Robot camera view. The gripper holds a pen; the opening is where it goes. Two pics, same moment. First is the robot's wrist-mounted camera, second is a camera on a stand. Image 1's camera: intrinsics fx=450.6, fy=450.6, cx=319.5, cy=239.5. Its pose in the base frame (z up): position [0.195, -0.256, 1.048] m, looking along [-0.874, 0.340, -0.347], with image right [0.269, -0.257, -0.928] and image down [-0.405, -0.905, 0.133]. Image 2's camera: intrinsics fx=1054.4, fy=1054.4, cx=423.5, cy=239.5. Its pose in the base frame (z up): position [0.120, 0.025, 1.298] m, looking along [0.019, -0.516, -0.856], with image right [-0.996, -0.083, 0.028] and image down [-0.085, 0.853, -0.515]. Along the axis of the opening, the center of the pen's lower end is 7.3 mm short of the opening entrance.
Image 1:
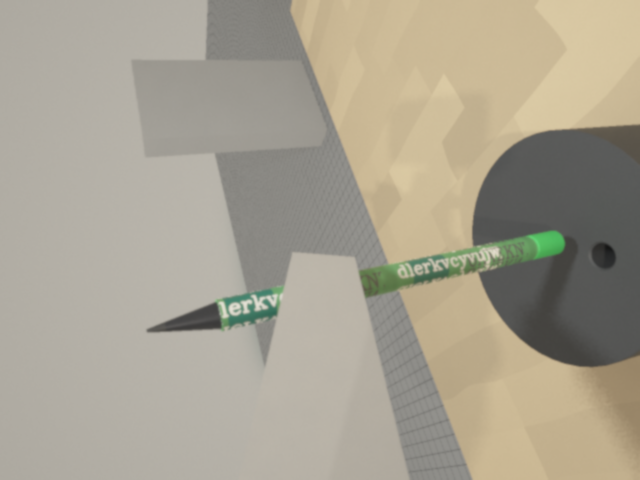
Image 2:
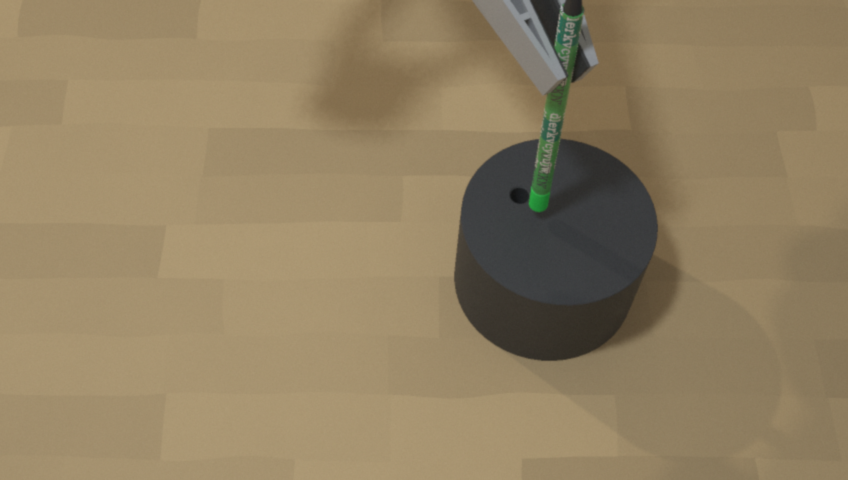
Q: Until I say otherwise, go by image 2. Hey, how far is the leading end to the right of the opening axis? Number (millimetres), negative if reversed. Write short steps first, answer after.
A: Leading end at (538, 205), opening at (519, 195)
Gap along the axis ≈ 7.3 mm
Pushed straight in, it lands at (536, 214)
Its miss has a component of 19.9 px right
Scale that way ≈ 2.3 px/mm
Offset = 19.9 / 2.3 = 8.7 mm
So: 8.7

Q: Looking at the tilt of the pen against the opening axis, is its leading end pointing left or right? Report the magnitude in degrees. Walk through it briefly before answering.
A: Leading end at (538, 205)
50 mm back along its center line: (551, 131)
If it were straight, that would be at (553, 135)
The difference has a component of 3.3 px left
At about 2.58 px/mm, that's 3.3 / 2.58 = 1.3 mm
Its back end leans asin(1.3 / 50) = 1° that way, so its leading end points right
So: 1° right

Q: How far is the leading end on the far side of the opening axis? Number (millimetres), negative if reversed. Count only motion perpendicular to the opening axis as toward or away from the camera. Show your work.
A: Image 2: leading end at (538, 205), opening at (519, 195)
Image 1: leading end at (556, 242), opening at (601, 256)
Let g be the gap along the axis, d the offset away from image 2's camera, and s the offset to the right in image 2
s ≈ 8.7 mm
In image 2 it looks -2.9 mm out along the axis: 0.56 g + 0.83 d - 0.01 s = -2.9
In image 1 it looks -7.8 mm across the axis (down is positive): 1.0 d + 0.06 s = -7.8
Solving: g = 7.3 mm, d = -8.3 mm
So: -8.3

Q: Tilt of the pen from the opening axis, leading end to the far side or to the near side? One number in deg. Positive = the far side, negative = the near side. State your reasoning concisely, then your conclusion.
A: Leading end at (538, 205)
50 mm back along its center line: (551, 131)
If it were straight, that would be at (553, 135)
The difference has a component of 3.0 px to the far side
At about 2.05 px/mm, that's 3.0 / 2.05 = 1.5 mm
Its back end leans asin(1.5 / 50) = 2° that way, so its leading end points to the near side
So: -2
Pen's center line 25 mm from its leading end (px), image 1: (500, 254)
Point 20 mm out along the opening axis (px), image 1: (556, 265)
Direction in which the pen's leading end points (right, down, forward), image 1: [0.91, -0.15, 0.38]
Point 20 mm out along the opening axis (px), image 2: (524, 168)
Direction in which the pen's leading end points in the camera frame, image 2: [-0.01, 0.54, 0.84]
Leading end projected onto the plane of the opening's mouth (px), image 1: (571, 239)

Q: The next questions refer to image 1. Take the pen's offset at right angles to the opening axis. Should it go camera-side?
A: Yes.

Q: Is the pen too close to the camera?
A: No.
